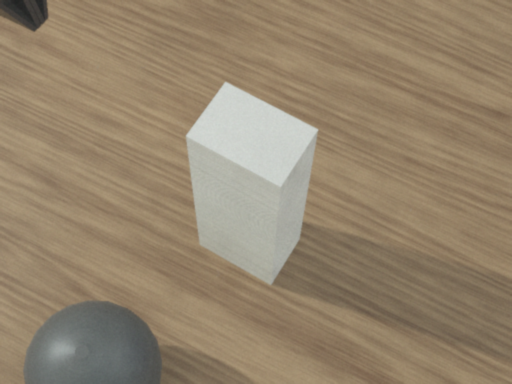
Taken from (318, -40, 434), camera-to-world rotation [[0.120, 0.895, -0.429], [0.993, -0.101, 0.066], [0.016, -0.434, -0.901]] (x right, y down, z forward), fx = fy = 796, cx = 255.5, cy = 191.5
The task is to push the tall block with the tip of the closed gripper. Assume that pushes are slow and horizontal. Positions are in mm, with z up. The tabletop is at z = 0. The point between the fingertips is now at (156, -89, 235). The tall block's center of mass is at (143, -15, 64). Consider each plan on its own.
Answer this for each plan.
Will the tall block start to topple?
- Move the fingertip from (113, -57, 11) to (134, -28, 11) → No.
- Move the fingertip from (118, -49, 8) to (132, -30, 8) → No.
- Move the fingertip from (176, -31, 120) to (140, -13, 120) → Yes.
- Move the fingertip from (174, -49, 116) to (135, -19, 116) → Yes.
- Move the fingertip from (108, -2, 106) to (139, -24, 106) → Yes.
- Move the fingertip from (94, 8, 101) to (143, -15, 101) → Yes.
